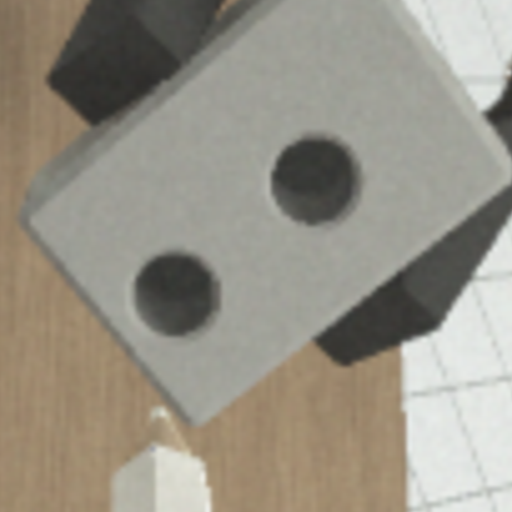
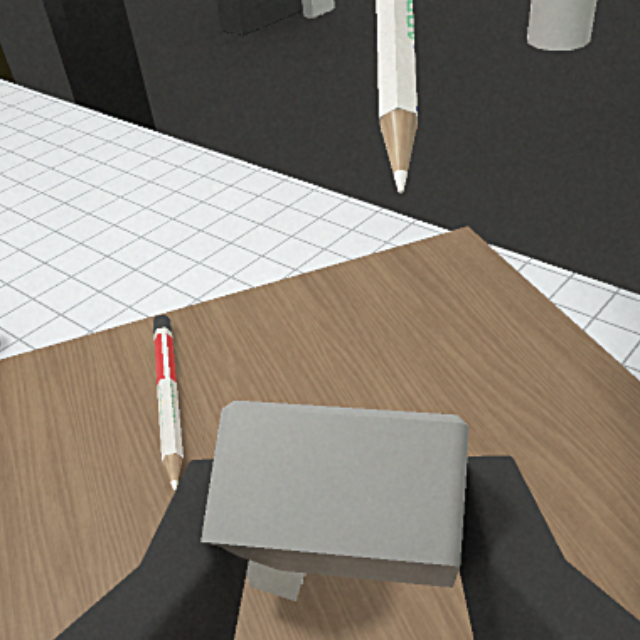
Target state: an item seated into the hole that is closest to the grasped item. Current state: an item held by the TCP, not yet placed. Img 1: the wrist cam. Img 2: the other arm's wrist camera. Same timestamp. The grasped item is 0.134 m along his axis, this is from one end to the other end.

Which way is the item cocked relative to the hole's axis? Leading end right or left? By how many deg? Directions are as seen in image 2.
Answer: 6 degrees right
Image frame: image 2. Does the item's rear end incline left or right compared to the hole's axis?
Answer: Left
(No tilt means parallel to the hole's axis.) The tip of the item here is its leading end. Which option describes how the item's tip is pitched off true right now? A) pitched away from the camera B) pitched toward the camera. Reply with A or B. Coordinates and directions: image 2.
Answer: B
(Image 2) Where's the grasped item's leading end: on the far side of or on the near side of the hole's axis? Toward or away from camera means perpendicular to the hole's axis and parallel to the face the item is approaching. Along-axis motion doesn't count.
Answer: Near side
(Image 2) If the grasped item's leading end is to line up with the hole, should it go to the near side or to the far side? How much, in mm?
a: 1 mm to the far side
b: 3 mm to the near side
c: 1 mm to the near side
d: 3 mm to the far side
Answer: d
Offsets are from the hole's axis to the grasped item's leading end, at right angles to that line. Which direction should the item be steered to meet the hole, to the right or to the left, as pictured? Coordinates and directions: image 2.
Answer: It should be steered to the left.
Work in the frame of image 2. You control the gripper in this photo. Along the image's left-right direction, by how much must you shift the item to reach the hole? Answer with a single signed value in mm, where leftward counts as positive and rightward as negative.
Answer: +3 mm
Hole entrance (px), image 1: (173, 297)
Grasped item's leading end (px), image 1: (158, 411)
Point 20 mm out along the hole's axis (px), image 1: (170, 337)
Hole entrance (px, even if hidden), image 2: (358, 468)
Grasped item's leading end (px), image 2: (401, 191)
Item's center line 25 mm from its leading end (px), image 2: (398, 103)
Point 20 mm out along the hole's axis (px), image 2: (367, 379)
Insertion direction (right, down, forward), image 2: [-0.10, 0.96, -0.25]
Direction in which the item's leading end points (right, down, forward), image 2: [0.01, 0.95, -0.30]
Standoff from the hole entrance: 65 mm
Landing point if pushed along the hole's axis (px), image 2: (373, 467)
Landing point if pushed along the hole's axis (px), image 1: (171, 264)
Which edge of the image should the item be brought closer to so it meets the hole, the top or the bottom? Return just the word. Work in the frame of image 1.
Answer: bottom
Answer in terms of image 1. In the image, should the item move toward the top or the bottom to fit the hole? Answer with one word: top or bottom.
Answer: bottom
